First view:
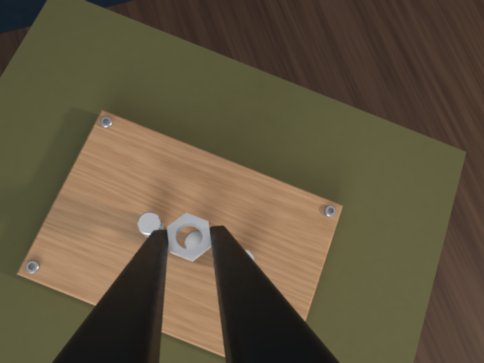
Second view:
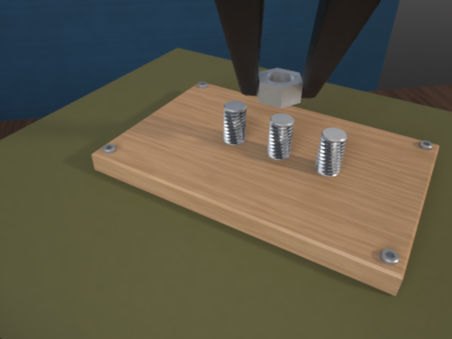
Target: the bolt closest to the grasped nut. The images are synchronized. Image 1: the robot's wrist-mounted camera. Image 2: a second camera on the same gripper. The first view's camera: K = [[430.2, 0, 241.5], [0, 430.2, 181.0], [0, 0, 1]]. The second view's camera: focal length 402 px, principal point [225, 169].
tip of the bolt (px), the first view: [196, 241]
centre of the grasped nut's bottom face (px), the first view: [189, 238]
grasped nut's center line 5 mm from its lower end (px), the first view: [189, 237]
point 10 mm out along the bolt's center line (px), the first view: [196, 239]
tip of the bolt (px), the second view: [282, 118]
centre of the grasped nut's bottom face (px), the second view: [277, 97]
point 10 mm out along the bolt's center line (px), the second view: [284, 96]
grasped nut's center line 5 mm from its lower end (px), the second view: [279, 85]
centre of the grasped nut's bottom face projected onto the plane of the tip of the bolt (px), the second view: [275, 118]
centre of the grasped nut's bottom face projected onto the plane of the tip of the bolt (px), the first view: [190, 241]

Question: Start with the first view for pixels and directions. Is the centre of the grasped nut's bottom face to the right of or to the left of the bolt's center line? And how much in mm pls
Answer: left, 2.6 mm

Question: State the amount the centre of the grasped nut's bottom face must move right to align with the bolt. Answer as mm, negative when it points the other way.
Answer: 2.6
